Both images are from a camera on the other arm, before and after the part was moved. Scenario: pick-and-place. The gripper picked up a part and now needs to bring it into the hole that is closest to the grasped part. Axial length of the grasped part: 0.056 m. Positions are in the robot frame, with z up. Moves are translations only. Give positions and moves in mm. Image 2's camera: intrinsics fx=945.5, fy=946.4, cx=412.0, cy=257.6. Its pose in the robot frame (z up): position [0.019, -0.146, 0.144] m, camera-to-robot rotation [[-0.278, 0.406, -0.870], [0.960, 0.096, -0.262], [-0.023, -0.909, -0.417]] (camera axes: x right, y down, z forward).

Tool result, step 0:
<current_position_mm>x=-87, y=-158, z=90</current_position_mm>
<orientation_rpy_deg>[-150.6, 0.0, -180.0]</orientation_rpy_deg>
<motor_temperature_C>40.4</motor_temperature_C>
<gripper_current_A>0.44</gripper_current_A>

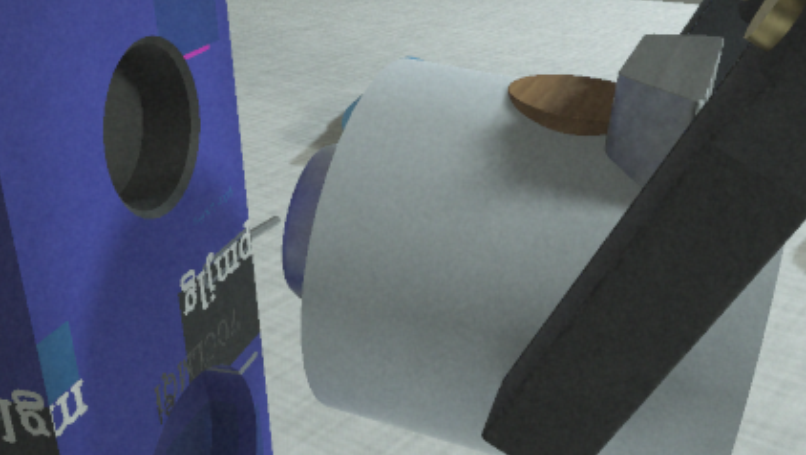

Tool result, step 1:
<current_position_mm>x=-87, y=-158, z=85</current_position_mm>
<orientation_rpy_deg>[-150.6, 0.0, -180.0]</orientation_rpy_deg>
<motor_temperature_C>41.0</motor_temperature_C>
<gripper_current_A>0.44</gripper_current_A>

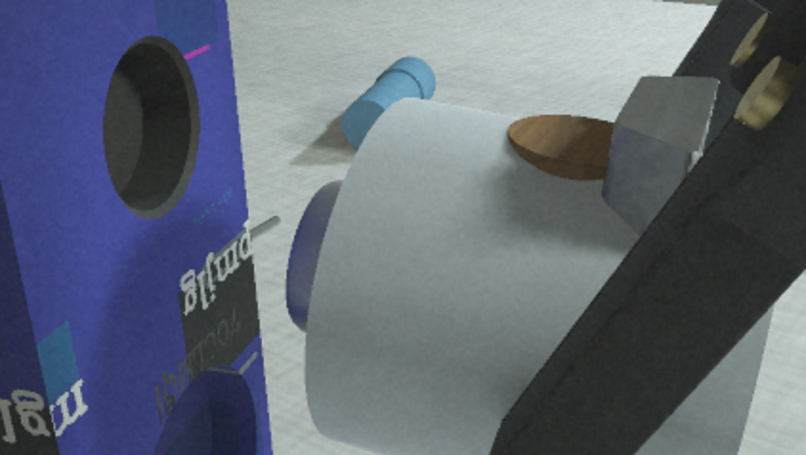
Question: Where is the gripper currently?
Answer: x=-87, y=-158, z=85
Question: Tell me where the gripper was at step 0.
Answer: x=-87, y=-158, z=90
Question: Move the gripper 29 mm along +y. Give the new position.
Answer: x=-87, y=-129, z=85
